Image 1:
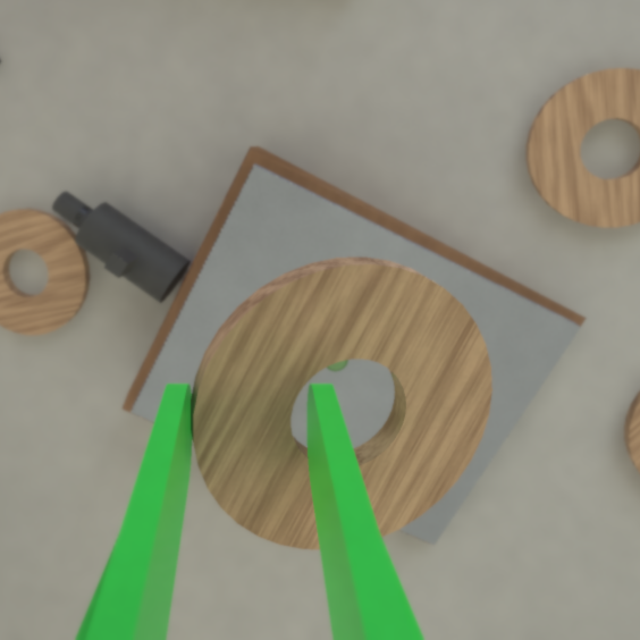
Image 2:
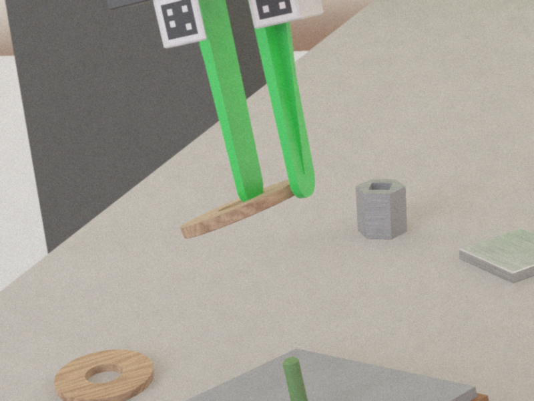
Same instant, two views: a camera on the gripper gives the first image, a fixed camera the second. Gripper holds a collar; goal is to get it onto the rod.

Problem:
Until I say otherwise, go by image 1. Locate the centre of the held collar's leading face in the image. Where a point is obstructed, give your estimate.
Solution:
(340, 401)
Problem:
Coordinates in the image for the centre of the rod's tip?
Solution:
(336, 361)
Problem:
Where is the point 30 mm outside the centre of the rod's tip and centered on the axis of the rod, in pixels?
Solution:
(354, 421)
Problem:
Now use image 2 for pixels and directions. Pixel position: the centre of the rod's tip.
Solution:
(290, 359)
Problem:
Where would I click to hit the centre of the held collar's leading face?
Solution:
(245, 212)
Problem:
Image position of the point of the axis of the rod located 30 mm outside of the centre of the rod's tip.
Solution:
(274, 287)
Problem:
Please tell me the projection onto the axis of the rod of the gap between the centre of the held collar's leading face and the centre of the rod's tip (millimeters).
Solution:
66.2 mm
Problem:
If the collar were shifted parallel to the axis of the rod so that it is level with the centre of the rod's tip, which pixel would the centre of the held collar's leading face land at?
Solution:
(284, 384)
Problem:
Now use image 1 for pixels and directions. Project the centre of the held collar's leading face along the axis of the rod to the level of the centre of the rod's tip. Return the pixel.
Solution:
(304, 273)
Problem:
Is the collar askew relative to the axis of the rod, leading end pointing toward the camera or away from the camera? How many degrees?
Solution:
Toward, 3.5°
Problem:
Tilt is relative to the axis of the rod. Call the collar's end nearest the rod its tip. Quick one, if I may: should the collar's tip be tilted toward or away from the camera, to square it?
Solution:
Away
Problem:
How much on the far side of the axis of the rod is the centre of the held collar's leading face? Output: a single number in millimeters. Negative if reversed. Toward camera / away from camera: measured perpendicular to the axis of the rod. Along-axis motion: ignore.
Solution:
-26.9
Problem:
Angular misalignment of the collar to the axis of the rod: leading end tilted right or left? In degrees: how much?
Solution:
Left, 11.1°
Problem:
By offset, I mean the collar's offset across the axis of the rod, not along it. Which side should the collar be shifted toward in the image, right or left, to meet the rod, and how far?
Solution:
Right, 1.5 mm
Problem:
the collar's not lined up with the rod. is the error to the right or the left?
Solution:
to the left
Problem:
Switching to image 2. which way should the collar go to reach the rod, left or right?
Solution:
right
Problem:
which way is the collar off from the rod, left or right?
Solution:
left
